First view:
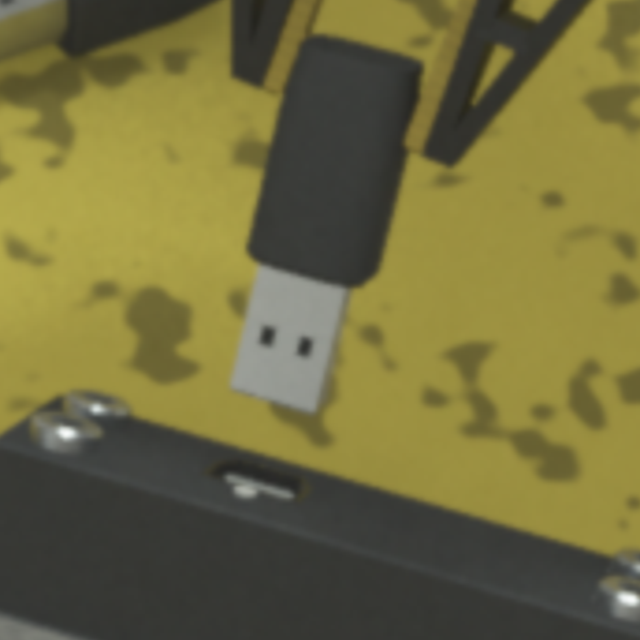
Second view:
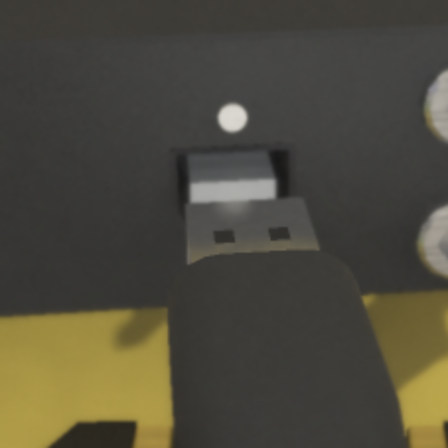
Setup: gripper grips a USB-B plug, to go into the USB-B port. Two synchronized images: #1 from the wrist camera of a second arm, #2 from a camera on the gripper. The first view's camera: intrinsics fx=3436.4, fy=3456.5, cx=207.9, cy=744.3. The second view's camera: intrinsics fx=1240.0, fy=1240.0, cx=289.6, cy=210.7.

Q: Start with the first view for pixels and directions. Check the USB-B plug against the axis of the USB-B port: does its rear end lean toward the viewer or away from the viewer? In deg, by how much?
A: 0°
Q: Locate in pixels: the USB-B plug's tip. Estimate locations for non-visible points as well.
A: [280, 394]
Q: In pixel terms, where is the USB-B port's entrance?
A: [260, 478]
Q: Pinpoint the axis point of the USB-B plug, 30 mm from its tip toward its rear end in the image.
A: [360, 67]
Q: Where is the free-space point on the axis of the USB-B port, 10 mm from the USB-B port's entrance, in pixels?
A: [286, 373]
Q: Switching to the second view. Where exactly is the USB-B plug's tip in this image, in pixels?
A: [244, 246]
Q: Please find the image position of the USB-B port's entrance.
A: [234, 199]
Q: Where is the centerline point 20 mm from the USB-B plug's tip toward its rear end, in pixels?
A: [277, 410]
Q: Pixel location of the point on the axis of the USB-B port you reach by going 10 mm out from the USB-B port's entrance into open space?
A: [246, 260]
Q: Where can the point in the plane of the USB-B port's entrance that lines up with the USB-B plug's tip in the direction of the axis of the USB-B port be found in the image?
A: [235, 198]
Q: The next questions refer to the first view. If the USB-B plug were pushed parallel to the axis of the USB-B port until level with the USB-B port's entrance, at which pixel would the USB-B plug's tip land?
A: [259, 478]
